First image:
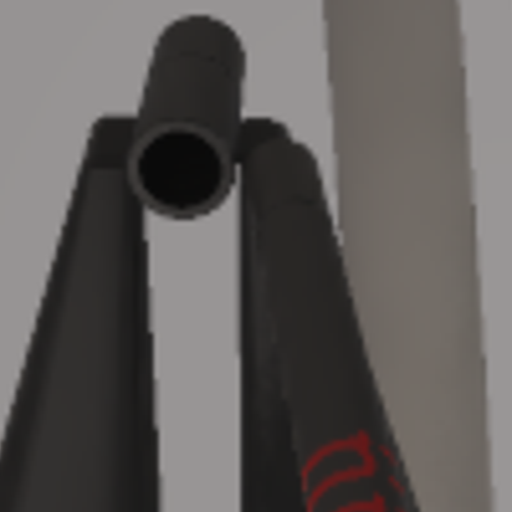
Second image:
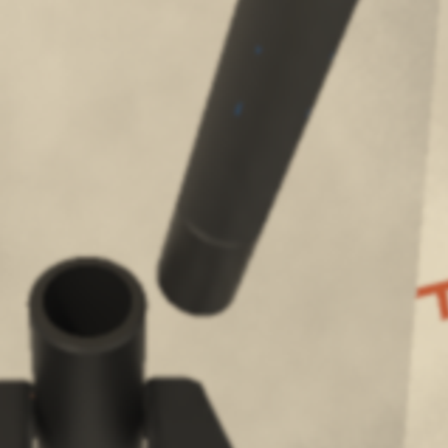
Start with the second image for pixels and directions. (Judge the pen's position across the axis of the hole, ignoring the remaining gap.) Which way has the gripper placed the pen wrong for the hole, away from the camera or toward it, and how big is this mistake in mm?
Away from the camera, 2 mm.
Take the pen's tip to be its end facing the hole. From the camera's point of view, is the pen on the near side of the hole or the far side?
The far side.
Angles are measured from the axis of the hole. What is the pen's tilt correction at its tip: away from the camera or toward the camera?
The tip needs 10° toward the camera.
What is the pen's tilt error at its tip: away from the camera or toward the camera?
The tip is off by 10° away from the camera.
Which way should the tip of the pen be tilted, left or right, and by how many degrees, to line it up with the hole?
Right, 8 degrees
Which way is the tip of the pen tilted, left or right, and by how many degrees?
Left, 8 degrees
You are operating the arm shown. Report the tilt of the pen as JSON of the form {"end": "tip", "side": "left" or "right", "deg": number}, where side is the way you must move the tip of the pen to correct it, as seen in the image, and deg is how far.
{"end": "tip", "side": "right", "deg": 8}
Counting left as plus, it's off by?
-11 mm
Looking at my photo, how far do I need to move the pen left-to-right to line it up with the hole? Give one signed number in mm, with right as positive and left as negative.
-11 mm
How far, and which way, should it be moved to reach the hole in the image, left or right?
11 mm left
